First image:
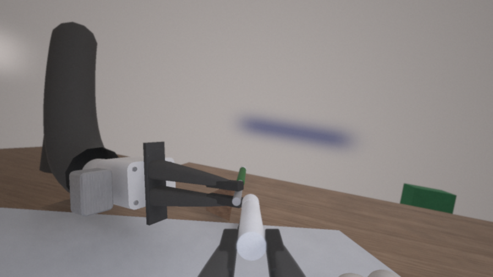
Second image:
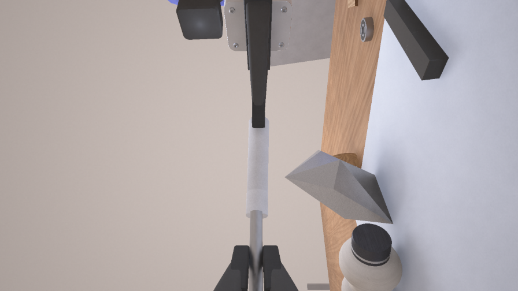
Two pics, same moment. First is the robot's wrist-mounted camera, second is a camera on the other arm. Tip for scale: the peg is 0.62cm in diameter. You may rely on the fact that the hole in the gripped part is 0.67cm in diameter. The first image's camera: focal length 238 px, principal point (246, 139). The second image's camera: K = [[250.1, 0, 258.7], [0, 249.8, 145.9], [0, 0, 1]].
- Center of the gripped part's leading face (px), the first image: (250, 202)
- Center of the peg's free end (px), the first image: (236, 201)
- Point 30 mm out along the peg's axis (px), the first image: (233, 216)
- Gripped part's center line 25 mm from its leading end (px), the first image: (250, 214)
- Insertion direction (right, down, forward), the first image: [0.02, -0.03, 1.00]
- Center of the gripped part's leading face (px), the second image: (256, 216)
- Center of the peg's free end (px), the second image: (256, 211)
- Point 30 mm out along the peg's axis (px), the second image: (256, 159)
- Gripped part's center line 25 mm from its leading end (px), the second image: (257, 174)
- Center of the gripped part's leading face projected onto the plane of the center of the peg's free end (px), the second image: (256, 217)
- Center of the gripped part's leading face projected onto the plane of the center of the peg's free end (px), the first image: (250, 201)
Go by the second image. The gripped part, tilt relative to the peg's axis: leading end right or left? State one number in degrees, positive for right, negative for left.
-1
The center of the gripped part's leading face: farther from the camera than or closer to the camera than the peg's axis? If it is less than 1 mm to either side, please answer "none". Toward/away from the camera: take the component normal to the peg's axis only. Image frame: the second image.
Farther
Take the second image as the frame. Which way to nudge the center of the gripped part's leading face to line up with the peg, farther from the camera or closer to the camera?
Closer
